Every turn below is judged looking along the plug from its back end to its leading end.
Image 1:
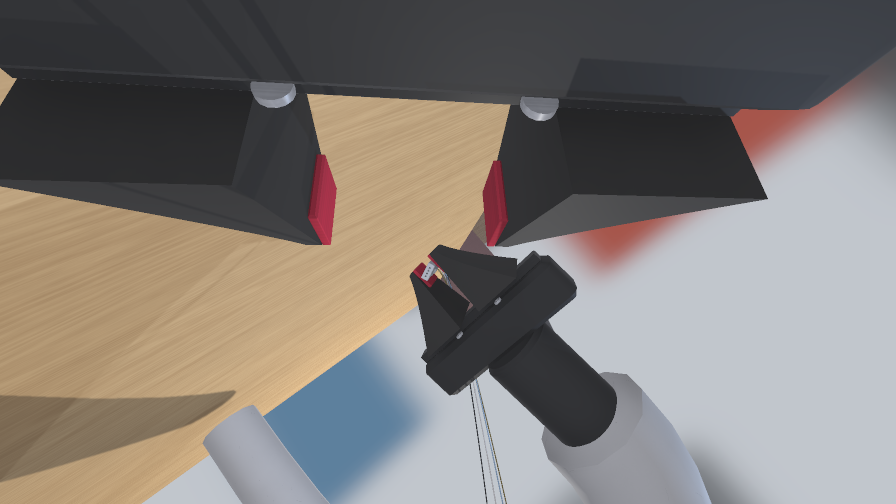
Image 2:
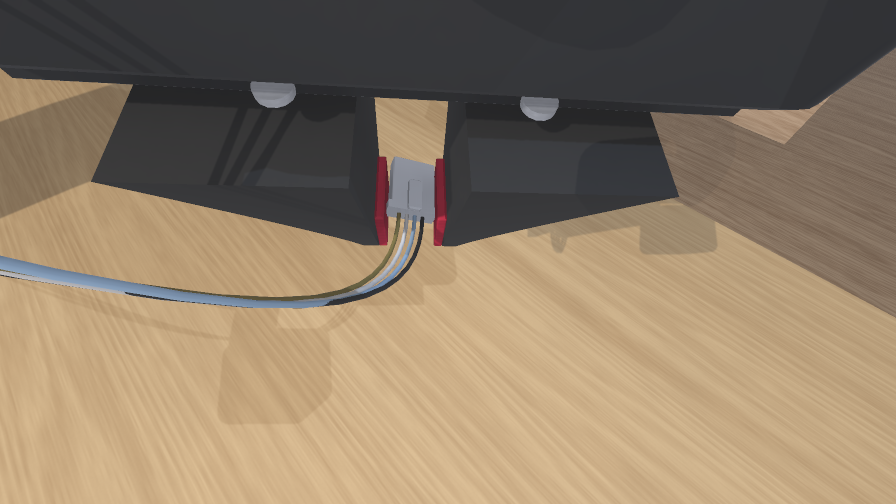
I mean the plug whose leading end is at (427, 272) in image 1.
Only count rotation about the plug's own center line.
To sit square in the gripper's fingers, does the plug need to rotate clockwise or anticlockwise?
anticlockwise
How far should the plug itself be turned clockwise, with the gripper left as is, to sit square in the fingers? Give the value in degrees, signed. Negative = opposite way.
-16
